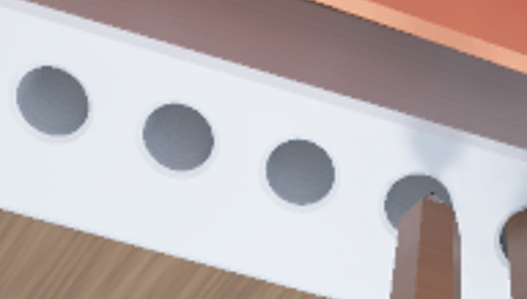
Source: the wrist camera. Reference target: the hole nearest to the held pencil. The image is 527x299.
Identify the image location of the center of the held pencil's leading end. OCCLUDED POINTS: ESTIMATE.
(432, 195)

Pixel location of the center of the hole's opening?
(418, 208)

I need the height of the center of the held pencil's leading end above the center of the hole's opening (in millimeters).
5.2 mm

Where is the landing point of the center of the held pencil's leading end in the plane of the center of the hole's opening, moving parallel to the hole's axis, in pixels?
(432, 184)

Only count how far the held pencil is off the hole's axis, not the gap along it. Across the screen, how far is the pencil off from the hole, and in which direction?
2.2 mm to the right

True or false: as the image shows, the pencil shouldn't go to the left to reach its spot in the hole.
False

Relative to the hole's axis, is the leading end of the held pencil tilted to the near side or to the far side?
Far side

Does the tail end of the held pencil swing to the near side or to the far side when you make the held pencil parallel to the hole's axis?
Far side

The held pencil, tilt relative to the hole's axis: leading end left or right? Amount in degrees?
0°

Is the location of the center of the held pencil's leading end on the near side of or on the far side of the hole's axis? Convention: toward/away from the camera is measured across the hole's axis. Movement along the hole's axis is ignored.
Near side

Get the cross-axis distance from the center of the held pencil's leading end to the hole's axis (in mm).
5.2 mm
